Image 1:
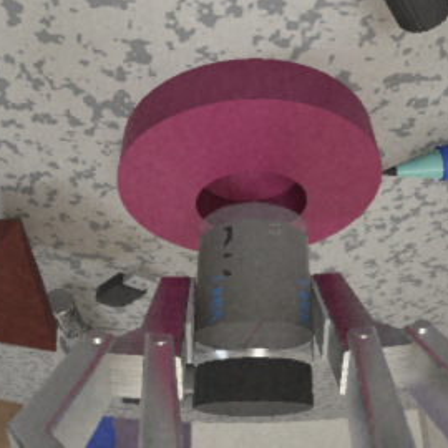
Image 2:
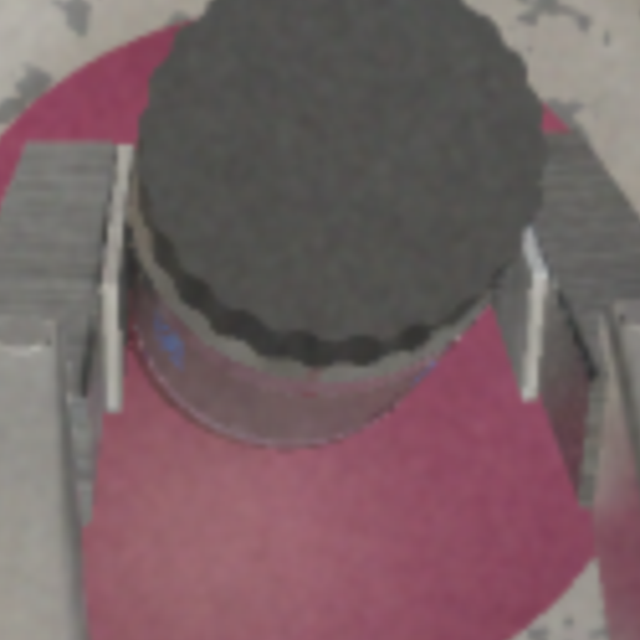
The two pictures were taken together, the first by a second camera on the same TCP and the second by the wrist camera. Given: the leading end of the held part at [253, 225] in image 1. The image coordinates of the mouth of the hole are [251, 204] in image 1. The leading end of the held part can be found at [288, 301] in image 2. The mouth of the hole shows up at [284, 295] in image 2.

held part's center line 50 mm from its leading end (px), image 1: [253, 375]
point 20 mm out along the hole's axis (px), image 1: [254, 256]
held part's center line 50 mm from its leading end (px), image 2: [332, 178]
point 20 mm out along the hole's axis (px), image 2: [291, 267]
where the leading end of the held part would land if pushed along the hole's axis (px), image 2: [284, 314]
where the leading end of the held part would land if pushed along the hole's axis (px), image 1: [251, 201]
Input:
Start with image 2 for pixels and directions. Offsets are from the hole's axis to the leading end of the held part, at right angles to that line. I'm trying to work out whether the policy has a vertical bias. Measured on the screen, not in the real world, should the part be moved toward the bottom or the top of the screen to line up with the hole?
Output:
Top
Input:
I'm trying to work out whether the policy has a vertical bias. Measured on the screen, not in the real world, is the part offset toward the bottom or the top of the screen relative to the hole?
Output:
Bottom
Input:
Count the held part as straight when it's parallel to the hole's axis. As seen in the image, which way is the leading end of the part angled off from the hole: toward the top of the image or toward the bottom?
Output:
bottom
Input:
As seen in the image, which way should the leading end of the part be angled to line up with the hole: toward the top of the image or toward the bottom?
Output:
top
